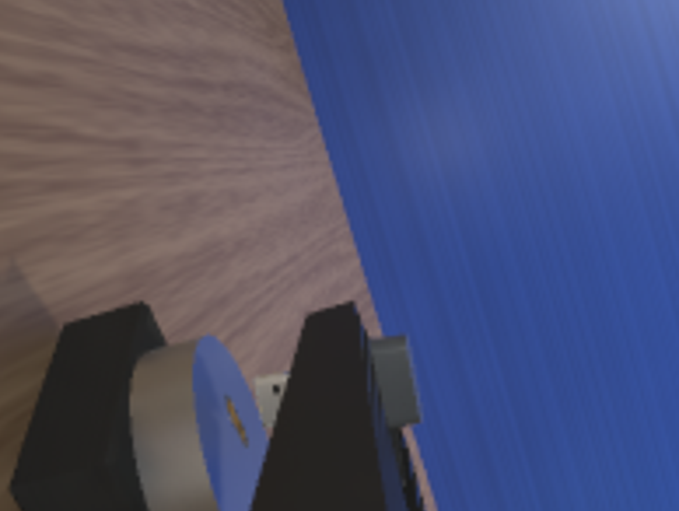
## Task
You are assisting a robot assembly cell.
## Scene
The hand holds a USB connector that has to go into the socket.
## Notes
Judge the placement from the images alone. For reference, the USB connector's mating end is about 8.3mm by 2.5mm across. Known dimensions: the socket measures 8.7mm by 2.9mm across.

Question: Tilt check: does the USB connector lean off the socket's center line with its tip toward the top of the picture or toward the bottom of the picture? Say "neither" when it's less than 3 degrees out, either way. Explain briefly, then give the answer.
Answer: Tip at [259, 402]
20 mm back along its center line: [386, 382]
If it were straight, that would be at [383, 367]
The difference has a component of 15.2 px toward the bottom of the picture
At about 6.59 px/mm, that's 15.2 / 6.59 = 2.3 mm
Its rear end leans asin(2.3 / 20) = 7° that way, so its tip points toward the top of the picture
=> Up
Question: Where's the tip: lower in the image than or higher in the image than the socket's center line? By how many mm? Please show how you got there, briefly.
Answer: Tip at [259, 402], socket at [236, 421]
Gap along the axis ≈ 5.4 mm
Pushed straight in, it lands at [226, 411]
Its miss has a component of 12.3 px toward the top of the picture
Scale that way ≈ 6.37 px/mm
Offset = 12.3 / 6.37 = 1.9 mm
=> Higher, 1.9 mm
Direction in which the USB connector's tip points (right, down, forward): [-0.98, 0.18, 0.08]
